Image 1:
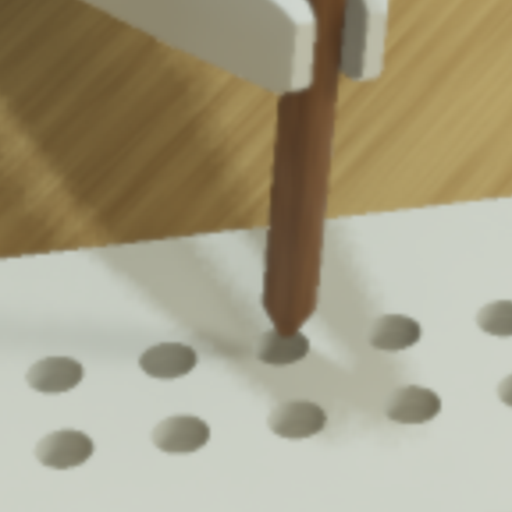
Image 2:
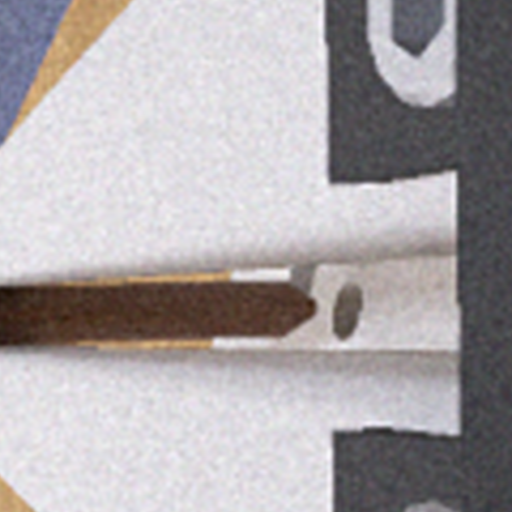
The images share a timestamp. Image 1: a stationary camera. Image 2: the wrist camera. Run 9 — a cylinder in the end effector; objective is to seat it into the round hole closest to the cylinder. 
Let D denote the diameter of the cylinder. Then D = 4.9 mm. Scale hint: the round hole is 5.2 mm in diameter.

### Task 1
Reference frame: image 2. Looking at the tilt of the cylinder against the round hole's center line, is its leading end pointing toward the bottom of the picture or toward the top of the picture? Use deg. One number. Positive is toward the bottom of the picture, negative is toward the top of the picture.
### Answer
-10
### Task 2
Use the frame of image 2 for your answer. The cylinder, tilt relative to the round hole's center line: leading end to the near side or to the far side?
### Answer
Far side
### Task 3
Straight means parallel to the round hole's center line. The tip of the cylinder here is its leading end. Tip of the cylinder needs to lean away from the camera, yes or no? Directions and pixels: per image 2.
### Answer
No
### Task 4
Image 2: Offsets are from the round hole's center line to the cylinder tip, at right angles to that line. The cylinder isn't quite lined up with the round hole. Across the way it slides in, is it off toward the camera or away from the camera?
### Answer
away
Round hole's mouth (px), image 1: [280, 346]
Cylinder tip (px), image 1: [286, 332]
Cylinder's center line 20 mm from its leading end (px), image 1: [304, 131]
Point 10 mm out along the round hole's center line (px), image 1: [274, 258]
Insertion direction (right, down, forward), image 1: [0.04, 0.71, 0.70]
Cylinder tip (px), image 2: [312, 307]
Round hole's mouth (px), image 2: [347, 310]
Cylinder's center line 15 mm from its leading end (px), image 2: [146, 312]
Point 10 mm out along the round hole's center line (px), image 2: [234, 291]
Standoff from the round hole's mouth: 2.5 mm
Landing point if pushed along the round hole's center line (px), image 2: [339, 312]
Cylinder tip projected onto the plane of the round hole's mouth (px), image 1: [288, 353]
